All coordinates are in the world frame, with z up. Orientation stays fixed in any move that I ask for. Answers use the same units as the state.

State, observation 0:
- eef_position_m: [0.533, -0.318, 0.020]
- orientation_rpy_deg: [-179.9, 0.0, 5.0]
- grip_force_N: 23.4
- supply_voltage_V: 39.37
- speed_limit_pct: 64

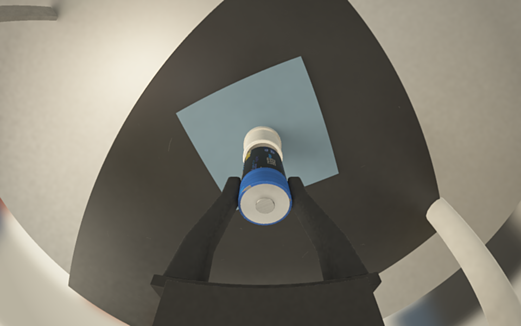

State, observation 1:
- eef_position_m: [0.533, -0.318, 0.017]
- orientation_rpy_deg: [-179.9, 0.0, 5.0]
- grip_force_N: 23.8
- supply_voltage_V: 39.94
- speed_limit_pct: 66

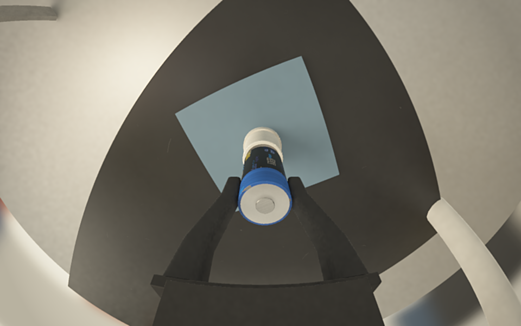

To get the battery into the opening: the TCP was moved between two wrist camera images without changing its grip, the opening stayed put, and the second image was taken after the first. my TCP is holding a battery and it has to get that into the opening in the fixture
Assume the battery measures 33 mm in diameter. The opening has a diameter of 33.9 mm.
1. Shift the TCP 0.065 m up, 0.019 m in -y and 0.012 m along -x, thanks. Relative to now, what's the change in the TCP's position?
[-0.012, -0.019, 0.065]

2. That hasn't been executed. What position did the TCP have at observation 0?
[0.533, -0.318, 0.020]

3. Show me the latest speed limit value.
66%
